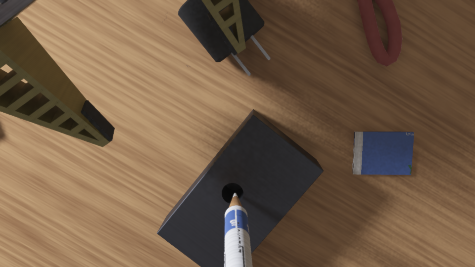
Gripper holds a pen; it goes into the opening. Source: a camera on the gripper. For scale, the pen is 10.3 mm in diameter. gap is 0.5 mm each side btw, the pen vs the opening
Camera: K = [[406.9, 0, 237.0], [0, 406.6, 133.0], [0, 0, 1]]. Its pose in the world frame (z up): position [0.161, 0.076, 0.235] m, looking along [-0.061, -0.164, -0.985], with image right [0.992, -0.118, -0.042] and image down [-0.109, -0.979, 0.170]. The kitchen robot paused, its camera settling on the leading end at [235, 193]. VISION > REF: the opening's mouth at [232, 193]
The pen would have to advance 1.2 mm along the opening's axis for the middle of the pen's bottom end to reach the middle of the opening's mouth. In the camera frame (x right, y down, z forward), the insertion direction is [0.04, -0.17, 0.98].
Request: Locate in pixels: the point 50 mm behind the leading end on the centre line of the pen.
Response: [237, 249]
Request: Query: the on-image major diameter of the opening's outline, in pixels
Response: 22 px
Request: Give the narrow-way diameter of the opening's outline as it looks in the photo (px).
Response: 21 px
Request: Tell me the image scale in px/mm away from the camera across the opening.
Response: 1.9
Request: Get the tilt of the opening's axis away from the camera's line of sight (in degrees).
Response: 18°
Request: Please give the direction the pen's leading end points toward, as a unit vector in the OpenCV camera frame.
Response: [-0.03, -0.29, 0.96]
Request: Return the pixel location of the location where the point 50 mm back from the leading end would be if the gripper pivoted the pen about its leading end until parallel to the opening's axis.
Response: [229, 234]
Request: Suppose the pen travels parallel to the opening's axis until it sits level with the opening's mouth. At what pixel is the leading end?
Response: [235, 193]
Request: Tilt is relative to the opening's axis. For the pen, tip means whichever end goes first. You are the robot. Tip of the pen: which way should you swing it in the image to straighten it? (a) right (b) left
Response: a
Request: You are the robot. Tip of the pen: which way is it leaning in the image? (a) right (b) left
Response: b
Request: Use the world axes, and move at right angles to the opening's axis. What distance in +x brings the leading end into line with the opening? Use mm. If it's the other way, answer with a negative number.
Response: -1
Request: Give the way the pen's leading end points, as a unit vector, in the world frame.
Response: [-0.05, 0.13, -0.99]
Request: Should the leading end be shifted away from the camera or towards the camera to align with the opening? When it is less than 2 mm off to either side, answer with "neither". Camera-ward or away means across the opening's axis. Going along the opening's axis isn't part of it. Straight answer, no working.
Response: neither
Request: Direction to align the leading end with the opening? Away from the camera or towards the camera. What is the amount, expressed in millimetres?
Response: 0 mm
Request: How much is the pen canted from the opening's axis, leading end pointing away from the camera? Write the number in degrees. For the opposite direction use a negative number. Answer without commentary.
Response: -7
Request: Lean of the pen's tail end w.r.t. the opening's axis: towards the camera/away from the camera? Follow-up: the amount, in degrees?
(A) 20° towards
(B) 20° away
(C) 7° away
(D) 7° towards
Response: C
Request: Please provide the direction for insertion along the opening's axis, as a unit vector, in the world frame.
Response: [0.00, 0.00, -1.00]
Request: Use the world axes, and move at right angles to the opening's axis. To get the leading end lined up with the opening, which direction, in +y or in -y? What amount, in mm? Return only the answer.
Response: 0 mm
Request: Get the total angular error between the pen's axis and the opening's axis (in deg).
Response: 8°
